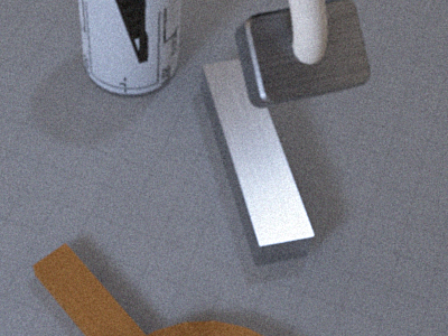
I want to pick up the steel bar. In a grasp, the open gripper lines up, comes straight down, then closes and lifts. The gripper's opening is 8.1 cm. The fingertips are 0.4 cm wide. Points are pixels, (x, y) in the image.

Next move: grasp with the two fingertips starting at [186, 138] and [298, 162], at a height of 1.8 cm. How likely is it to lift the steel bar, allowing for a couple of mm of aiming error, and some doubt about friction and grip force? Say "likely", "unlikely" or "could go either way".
could go either way
